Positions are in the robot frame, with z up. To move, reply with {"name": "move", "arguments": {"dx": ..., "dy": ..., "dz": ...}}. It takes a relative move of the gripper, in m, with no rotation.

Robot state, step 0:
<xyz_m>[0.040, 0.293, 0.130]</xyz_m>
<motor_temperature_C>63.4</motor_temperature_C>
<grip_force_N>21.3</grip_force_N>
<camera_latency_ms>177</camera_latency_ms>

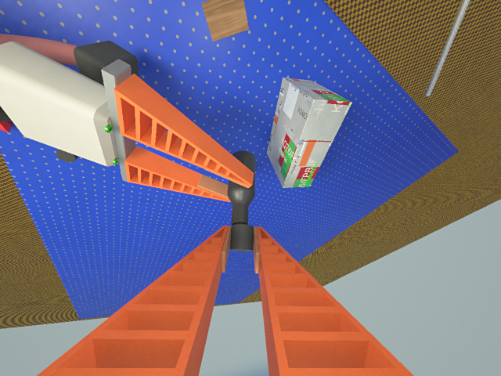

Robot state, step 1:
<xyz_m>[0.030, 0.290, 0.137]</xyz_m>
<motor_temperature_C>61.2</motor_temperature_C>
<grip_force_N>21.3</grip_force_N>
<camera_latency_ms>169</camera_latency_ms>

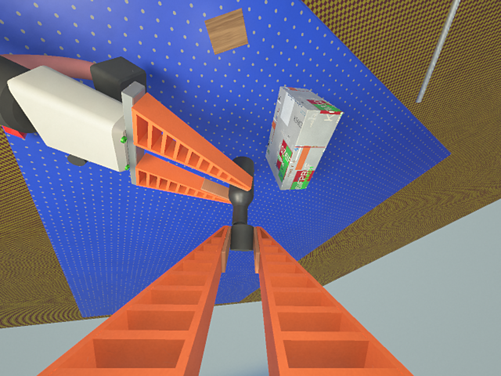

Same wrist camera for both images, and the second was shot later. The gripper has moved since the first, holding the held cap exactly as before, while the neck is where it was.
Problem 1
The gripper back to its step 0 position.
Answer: {"name": "move", "arguments": {"dx": 0.010, "dy": 0.003, "dz": -0.007}}

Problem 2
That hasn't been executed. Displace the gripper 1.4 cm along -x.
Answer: {"name": "move", "arguments": {"dx": -0.014, "dy": 0.000, "dz": 0.000}}
